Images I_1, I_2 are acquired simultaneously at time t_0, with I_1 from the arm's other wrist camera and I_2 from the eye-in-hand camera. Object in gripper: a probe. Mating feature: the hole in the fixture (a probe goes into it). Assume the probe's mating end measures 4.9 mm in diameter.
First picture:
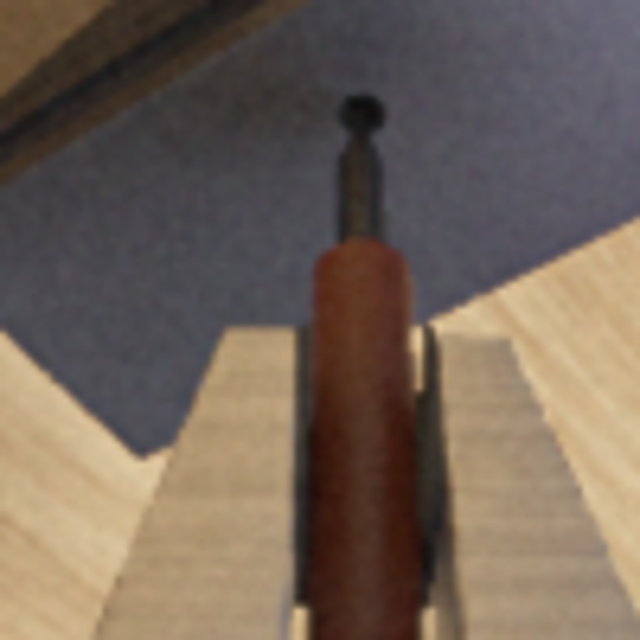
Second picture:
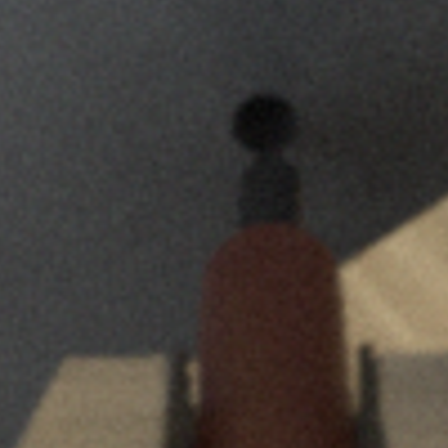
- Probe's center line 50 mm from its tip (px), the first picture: (363, 514)
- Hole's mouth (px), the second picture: (264, 124)
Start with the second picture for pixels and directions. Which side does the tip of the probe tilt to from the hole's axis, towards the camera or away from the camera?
Away
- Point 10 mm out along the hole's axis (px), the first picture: (363, 169)
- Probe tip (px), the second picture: (269, 147)
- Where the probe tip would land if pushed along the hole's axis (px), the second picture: (269, 132)
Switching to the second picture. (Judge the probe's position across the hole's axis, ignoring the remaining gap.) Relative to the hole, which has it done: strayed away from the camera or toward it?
away
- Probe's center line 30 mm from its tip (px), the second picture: (273, 348)
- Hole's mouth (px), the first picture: (362, 114)
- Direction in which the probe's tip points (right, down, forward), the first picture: [0.02, -0.69, 0.72]
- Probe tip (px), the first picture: (359, 120)
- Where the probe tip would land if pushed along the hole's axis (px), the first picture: (359, 108)
